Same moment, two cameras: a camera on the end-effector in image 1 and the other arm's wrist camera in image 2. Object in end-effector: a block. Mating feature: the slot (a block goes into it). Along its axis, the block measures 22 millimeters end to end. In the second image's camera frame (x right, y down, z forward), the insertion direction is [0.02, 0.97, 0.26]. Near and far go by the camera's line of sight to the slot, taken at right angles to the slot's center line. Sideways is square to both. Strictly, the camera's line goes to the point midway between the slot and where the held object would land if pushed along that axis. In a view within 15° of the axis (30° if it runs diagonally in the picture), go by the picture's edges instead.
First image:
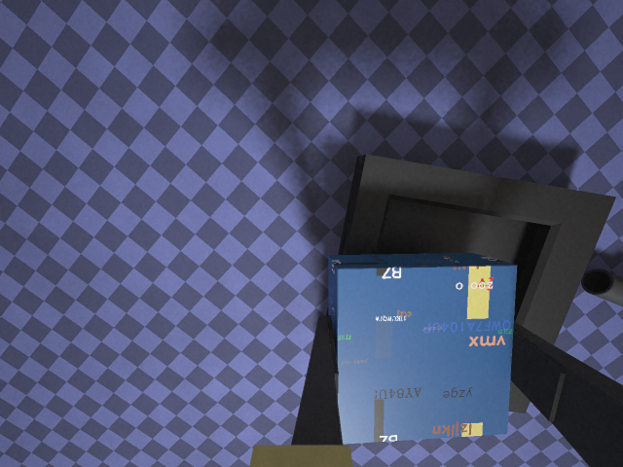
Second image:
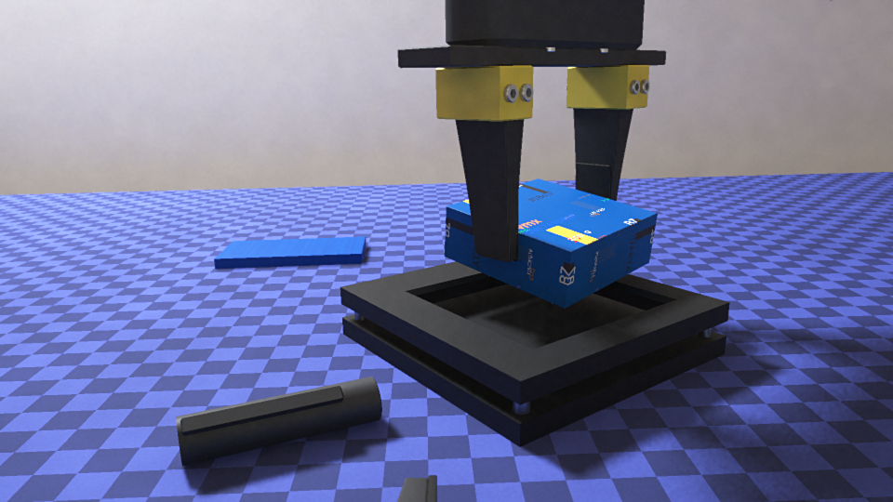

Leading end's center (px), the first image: (400, 325)
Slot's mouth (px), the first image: (451, 290)
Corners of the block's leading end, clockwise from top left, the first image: (328, 255), (472, 252), (466, 389), (328, 396)
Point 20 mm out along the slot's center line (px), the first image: (481, 316)
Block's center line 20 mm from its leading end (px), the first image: (424, 352)
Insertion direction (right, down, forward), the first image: [0.00, -0.22, 0.98]
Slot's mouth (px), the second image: (536, 295)
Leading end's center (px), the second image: (546, 260)
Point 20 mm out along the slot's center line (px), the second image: (537, 243)
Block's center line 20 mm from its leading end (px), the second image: (551, 213)
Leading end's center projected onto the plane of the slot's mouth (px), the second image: (546, 275)
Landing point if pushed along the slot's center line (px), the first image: (395, 316)

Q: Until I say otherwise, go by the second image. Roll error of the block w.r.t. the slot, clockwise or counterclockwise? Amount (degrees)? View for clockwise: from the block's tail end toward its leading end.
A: Counterclockwise, 9.3°

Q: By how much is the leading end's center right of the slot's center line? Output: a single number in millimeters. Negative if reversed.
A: 4

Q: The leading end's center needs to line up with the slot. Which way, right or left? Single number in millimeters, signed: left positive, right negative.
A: 4

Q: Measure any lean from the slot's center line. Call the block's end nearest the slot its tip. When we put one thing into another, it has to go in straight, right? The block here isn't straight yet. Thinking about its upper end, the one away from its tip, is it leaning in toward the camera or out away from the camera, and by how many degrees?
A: In toward the camera, 7.7 degrees.

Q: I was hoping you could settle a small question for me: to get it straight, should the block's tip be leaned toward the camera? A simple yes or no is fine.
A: Yes

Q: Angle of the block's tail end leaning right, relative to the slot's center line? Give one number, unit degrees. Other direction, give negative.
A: 4.5

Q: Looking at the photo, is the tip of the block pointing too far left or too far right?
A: It's pointing too far left.

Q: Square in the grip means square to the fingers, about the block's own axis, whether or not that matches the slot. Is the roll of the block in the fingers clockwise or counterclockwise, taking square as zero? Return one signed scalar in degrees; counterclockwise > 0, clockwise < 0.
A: 0.3

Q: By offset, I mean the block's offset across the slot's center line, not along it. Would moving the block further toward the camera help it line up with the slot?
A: Yes

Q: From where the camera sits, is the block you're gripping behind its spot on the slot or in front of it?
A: Behind
